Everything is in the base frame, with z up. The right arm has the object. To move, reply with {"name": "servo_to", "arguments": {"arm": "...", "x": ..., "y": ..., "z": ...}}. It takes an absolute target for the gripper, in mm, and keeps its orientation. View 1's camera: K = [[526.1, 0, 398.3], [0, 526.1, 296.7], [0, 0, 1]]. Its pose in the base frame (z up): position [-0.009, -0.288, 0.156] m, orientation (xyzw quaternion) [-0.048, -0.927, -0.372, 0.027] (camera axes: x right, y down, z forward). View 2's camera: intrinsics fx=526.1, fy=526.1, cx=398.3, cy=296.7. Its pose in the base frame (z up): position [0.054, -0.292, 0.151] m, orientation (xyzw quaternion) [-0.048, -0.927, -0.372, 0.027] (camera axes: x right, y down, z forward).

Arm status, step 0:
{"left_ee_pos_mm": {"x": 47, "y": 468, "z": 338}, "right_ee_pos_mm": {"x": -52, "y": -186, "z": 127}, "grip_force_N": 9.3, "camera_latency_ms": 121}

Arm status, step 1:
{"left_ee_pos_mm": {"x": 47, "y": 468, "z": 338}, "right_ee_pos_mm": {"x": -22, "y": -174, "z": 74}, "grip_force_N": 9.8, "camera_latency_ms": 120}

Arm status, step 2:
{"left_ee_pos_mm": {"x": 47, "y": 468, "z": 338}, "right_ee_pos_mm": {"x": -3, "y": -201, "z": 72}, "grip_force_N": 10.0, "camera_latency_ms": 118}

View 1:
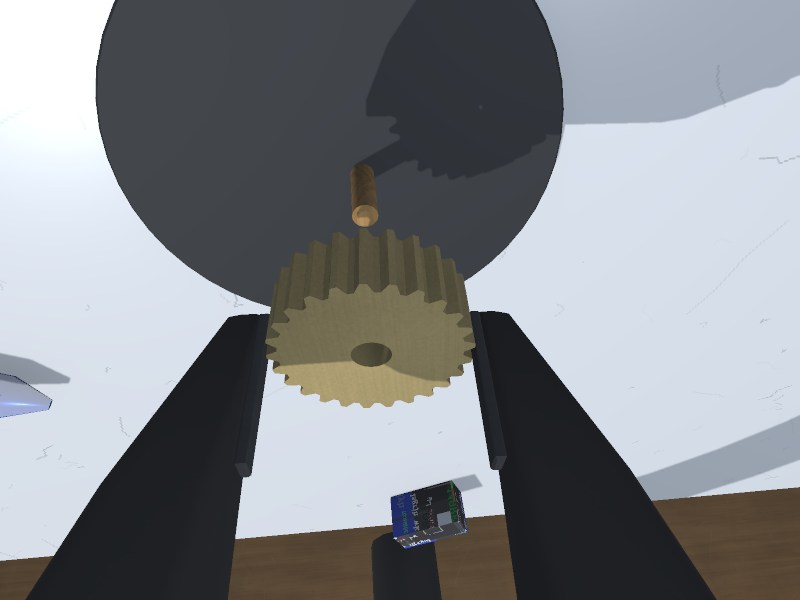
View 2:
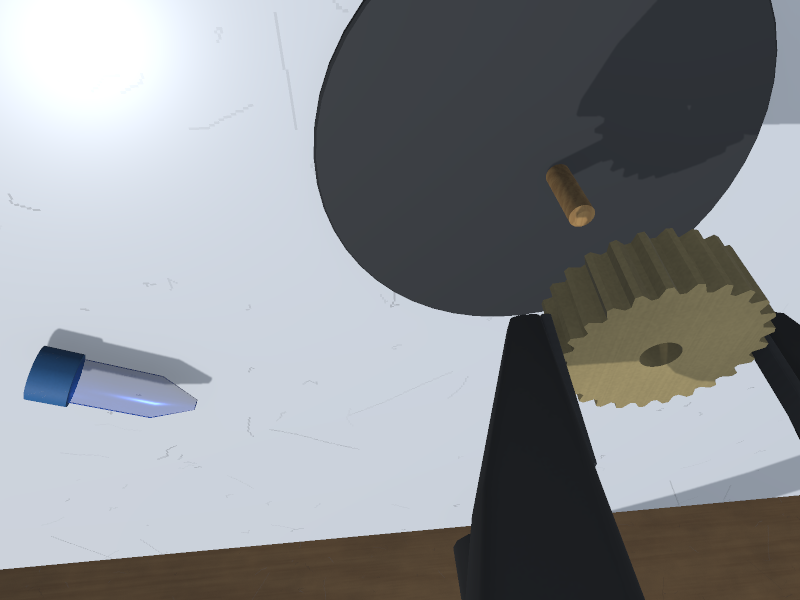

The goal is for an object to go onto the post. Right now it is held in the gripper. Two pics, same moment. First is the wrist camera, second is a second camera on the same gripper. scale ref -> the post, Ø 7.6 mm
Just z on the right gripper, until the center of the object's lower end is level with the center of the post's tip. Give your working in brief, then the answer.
Now at {"x": -3, "y": -201, "z": 72}
Move by {"x": 0, "y": 0, "z": -36}
x: -3 + 0 = -3
y: -201 + 0 = -201
z: 72 - 36 = 36
Answer: {"name": "servo_to", "arguments": {"arm": "right", "x": -3, "y": -201, "z": 36}}

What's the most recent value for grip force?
10.0 N

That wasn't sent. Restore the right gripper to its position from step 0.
{"name": "servo_to", "arguments": {"arm": "right", "x": -52, "y": -186, "z": 127}}
